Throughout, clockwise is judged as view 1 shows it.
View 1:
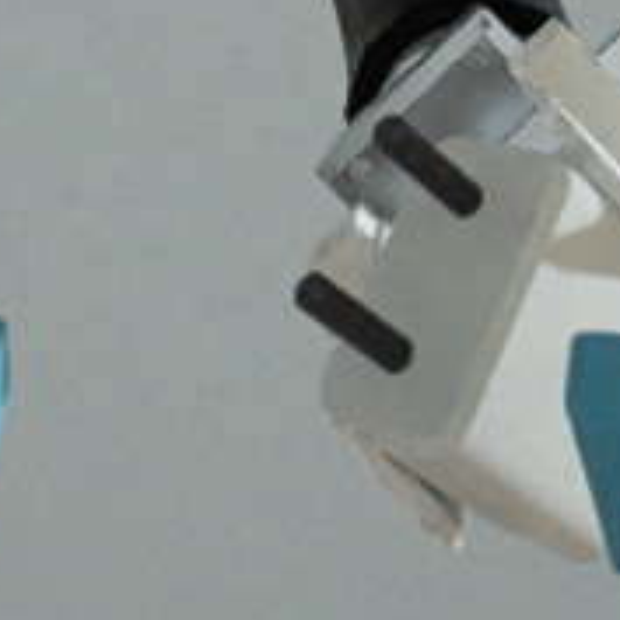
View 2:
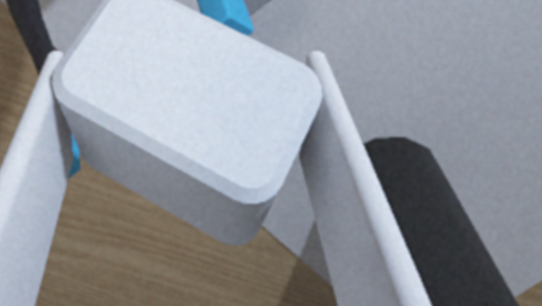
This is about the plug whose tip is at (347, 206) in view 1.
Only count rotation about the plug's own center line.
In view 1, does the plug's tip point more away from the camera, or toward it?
Toward
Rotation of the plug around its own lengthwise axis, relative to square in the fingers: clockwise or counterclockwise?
Counterclockwise
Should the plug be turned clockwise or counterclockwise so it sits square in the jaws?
Clockwise
